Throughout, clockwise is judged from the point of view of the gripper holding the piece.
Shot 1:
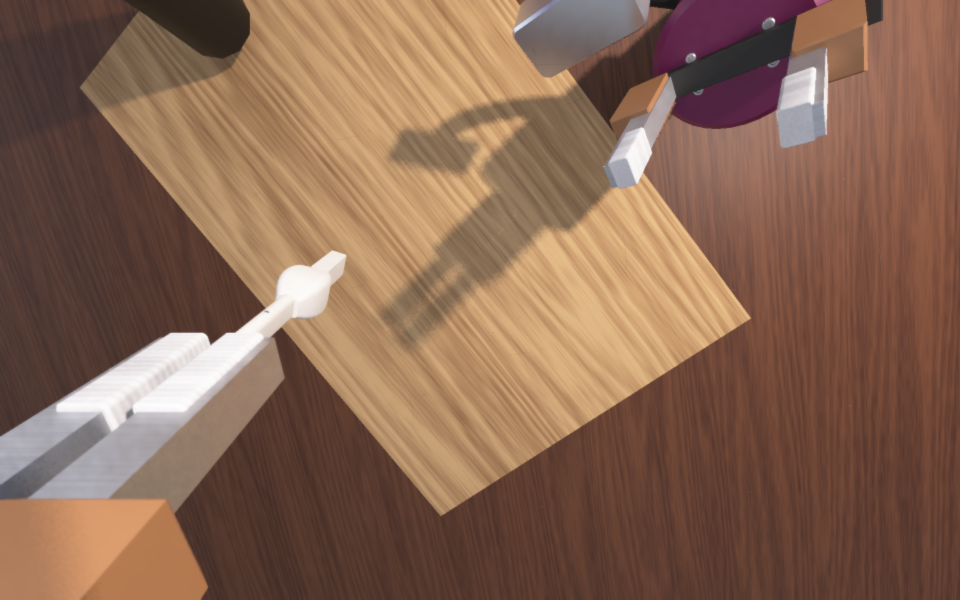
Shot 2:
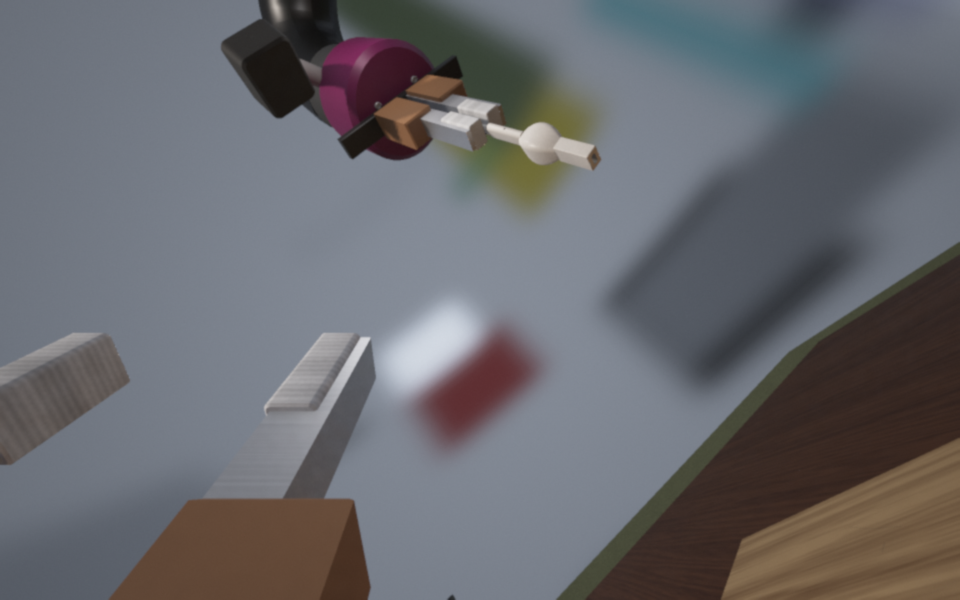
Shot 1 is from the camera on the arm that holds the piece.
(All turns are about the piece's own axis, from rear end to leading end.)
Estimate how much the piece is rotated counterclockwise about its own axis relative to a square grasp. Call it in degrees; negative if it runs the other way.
-19
